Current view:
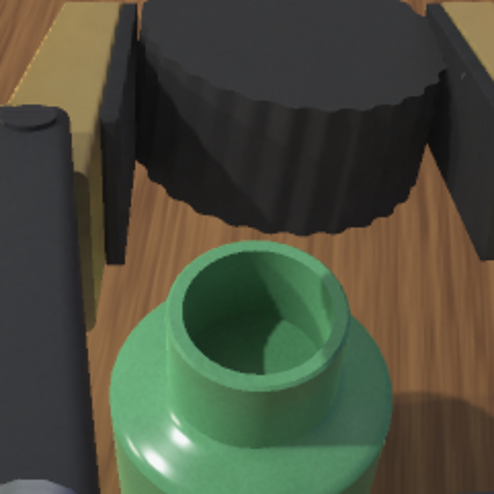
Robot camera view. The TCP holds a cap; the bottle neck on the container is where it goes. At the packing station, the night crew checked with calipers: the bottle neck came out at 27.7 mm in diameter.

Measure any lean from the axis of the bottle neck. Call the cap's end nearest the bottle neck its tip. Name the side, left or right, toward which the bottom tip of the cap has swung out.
left

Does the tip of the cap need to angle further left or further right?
Further right

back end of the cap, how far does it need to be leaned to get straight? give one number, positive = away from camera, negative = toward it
-13°

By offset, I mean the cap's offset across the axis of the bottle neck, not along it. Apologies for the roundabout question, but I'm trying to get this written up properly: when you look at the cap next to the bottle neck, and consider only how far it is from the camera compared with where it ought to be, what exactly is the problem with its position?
It's too close to the camera

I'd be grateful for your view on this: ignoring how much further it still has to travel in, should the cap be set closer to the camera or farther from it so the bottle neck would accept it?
farther
